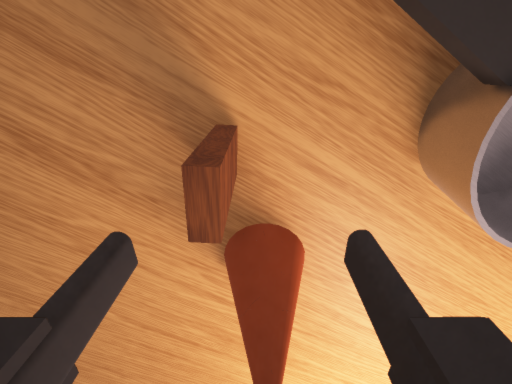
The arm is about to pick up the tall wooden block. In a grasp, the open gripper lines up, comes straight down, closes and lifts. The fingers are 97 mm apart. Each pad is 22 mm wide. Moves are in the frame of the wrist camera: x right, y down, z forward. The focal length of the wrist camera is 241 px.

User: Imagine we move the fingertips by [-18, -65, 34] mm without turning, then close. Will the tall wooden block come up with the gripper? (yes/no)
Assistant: yes
